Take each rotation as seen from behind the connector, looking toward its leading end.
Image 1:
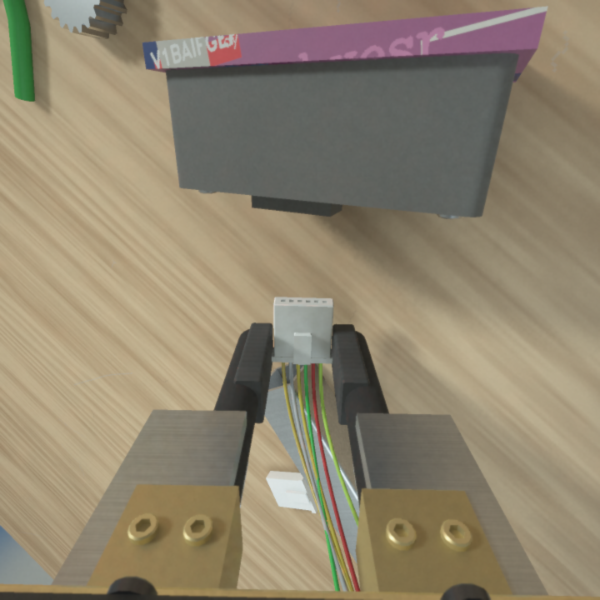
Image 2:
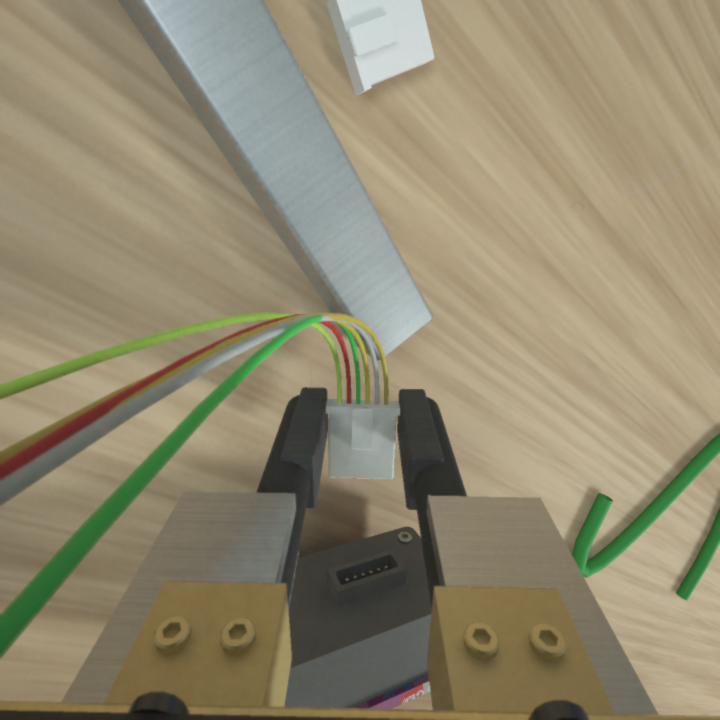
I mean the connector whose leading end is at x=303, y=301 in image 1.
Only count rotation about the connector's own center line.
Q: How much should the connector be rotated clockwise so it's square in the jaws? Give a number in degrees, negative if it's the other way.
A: 0
